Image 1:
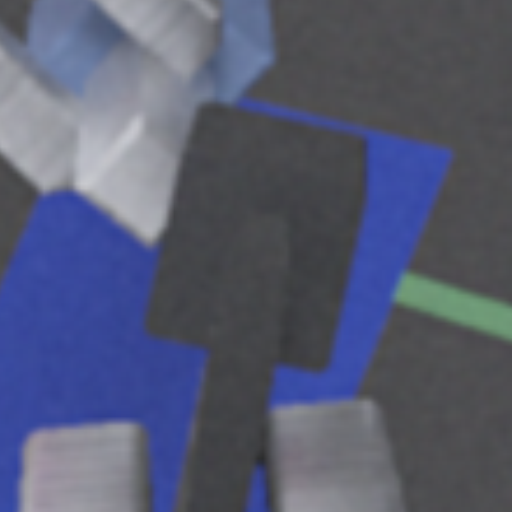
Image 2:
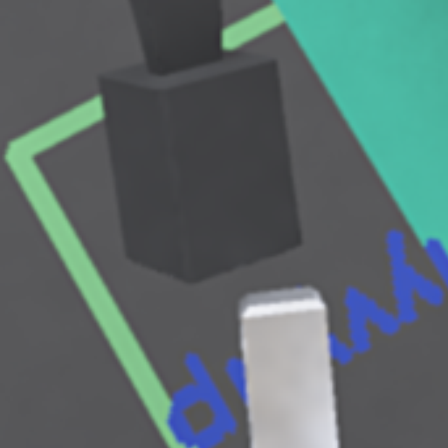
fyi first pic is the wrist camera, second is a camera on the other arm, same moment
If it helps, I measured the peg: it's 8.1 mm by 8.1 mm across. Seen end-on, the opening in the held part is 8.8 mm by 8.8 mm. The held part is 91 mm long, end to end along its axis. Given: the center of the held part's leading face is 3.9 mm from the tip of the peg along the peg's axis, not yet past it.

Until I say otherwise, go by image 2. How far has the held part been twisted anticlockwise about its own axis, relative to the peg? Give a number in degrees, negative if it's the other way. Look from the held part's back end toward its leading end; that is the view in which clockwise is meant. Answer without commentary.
28
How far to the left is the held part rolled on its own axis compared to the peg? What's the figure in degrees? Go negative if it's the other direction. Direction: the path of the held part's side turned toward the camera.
-28
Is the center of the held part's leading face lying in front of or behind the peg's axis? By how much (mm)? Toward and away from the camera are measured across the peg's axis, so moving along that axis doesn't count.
Behind, 7 mm
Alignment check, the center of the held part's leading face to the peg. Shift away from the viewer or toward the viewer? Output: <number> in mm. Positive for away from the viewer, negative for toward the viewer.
-7
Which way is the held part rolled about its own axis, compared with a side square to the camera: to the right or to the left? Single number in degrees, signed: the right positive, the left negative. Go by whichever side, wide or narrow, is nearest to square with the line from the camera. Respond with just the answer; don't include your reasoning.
28
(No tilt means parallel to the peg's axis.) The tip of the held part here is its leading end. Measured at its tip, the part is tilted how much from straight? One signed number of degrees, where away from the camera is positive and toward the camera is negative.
+8°
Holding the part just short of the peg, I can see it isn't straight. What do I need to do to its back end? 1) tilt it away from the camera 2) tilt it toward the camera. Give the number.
1
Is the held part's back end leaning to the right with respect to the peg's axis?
No
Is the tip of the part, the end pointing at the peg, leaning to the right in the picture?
Yes
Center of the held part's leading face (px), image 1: (265, 201)
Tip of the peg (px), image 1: (146, 185)
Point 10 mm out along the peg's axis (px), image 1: (145, 230)
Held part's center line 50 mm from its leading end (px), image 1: (234, 380)
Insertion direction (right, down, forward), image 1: [-0.07, -0.15, 0.99]
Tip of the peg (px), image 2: (280, 296)
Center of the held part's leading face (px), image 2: (213, 252)
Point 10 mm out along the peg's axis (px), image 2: (271, 196)
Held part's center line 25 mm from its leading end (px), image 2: (179, 16)
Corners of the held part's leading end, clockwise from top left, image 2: (122, 259), (235, 222), (306, 245), (189, 286)
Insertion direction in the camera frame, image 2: [0.09, 1.00, 0.01]
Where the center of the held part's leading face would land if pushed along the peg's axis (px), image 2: (217, 290)
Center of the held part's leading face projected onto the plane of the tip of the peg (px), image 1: (264, 184)
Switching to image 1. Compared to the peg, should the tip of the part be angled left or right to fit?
Left.
